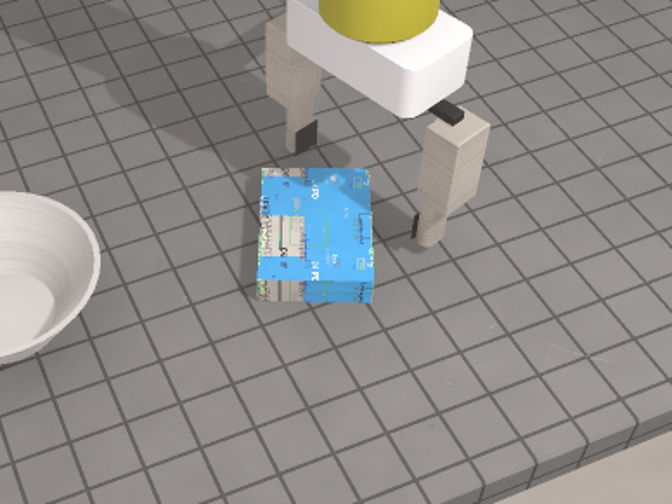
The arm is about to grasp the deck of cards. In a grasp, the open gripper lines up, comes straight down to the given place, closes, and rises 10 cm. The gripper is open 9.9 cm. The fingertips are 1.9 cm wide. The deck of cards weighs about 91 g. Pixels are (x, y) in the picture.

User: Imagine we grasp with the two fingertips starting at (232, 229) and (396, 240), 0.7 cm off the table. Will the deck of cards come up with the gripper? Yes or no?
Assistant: Yes
